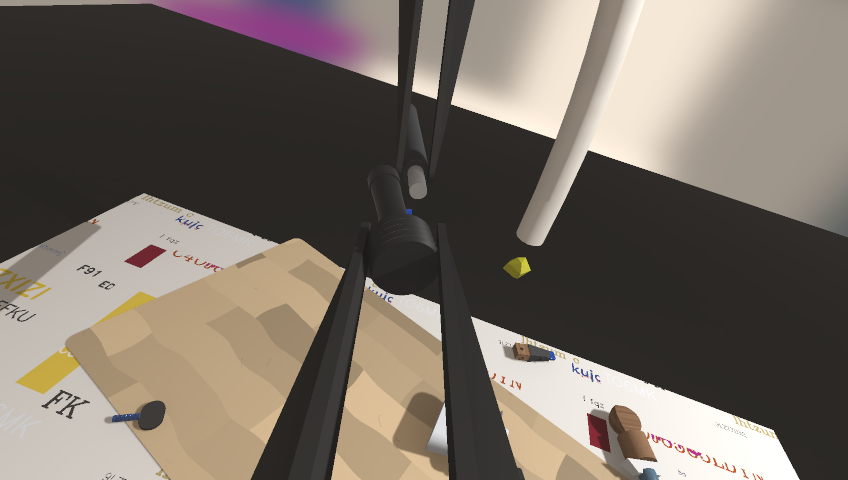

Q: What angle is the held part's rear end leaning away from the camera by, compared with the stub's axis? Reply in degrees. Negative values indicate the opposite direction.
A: 1
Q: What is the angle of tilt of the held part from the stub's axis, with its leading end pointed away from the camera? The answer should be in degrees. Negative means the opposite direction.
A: -1
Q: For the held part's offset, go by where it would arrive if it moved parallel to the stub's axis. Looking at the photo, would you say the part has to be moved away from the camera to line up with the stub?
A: Yes
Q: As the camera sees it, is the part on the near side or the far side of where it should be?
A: the near side
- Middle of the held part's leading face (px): (383, 179)
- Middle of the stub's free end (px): (418, 191)
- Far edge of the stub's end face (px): (418, 199)
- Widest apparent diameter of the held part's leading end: 31 px
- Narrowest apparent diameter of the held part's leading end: 28 px
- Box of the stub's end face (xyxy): [409, 183, 427, 199]
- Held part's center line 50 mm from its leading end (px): (400, 244)
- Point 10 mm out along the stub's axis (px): (419, 201)
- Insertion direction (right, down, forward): [-0.08, -0.55, 0.83]
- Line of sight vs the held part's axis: 26°
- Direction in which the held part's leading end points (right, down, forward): [-0.19, -0.55, 0.81]
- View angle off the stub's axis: 27°
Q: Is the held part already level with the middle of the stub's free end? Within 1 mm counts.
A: Yes
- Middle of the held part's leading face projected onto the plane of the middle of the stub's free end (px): (383, 178)
